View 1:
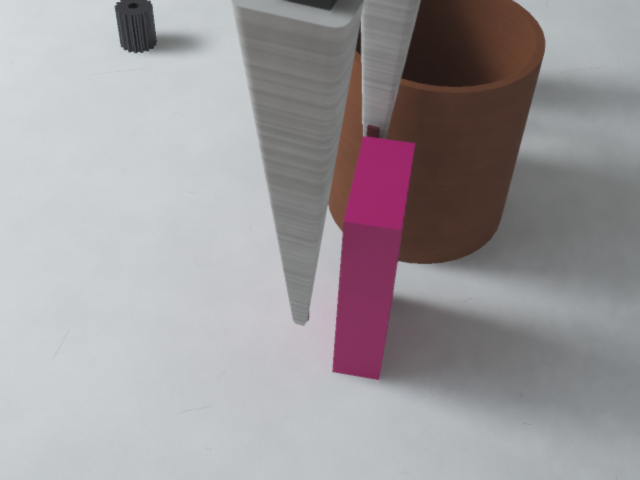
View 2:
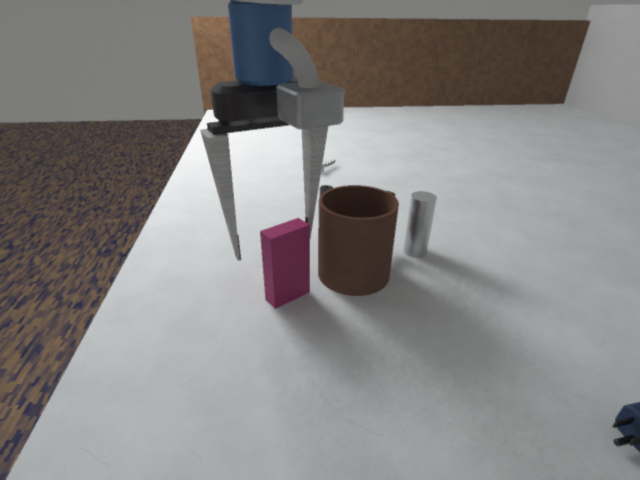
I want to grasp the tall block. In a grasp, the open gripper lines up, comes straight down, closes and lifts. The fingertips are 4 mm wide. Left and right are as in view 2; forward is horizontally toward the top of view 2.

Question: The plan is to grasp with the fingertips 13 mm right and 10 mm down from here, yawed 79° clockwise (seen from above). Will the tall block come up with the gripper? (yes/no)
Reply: yes
